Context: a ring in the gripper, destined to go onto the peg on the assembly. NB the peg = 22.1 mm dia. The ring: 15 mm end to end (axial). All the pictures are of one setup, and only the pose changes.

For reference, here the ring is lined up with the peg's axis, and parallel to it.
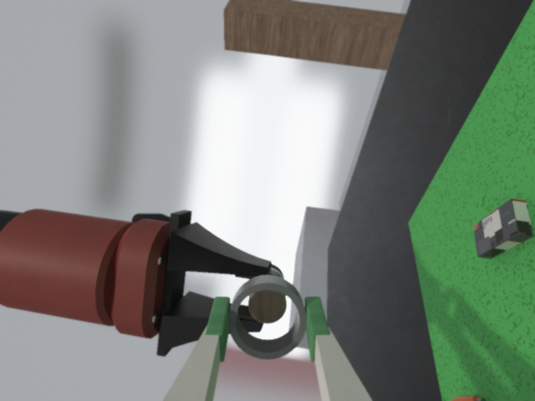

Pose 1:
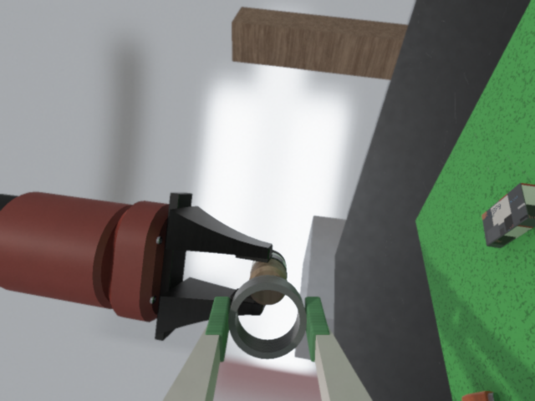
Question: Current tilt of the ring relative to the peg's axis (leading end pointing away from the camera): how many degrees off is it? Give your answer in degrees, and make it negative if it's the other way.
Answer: -2
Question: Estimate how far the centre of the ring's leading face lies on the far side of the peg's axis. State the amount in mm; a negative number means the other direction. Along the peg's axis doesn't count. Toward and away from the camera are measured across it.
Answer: 12.8
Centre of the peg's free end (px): (267, 286)

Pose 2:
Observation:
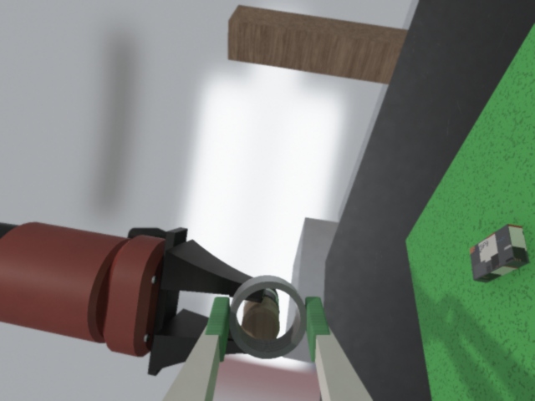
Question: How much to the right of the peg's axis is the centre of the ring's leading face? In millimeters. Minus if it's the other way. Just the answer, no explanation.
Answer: 3.0
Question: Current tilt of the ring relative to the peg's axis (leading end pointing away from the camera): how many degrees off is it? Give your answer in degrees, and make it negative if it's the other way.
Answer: 1
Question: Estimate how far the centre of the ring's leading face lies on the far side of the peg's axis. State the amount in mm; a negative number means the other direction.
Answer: -11.7
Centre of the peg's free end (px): (260, 328)

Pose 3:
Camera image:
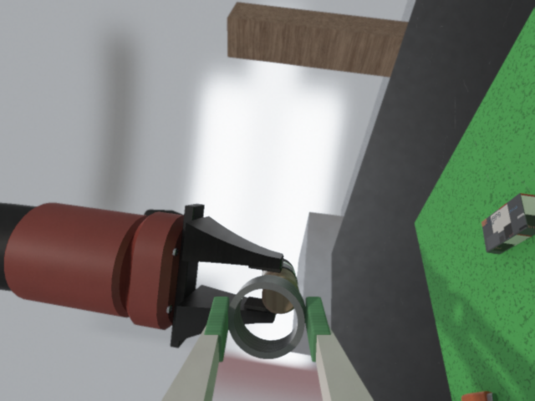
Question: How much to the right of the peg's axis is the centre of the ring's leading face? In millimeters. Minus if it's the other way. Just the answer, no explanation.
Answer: -6.8
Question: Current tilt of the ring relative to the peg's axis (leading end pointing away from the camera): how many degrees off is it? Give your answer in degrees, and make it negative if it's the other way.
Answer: 0
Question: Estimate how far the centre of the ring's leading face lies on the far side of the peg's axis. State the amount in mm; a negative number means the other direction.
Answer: 4.6
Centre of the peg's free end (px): (280, 296)

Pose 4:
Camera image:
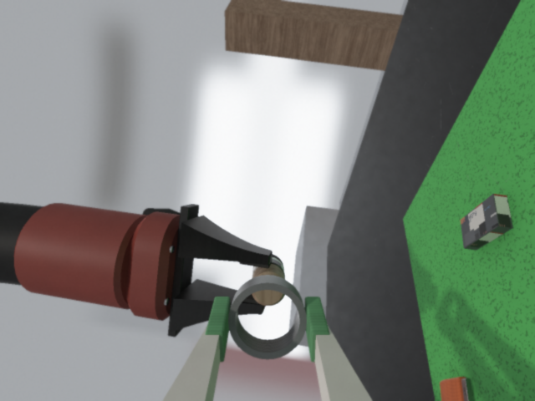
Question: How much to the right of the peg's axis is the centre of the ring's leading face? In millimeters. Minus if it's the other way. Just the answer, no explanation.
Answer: -0.8
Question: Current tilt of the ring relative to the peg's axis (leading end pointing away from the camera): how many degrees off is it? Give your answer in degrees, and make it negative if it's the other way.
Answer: 0
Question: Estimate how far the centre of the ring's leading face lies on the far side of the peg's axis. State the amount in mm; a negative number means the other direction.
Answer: 2.4
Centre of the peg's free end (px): (268, 290)

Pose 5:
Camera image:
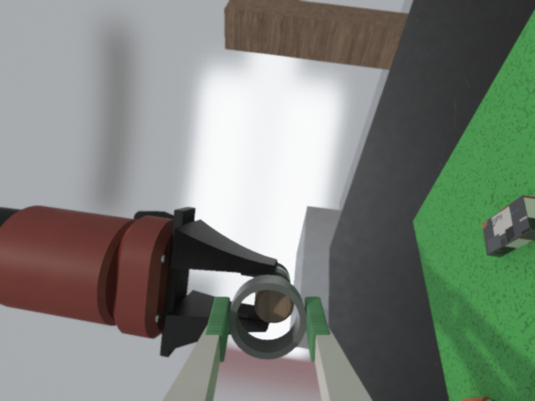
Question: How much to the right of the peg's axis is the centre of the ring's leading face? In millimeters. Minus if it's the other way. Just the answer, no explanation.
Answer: -3.8
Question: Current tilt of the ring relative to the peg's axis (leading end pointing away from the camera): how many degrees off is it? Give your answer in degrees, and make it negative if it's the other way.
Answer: 0
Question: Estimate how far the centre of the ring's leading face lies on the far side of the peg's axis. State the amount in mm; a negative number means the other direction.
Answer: 2.5
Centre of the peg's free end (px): (274, 305)
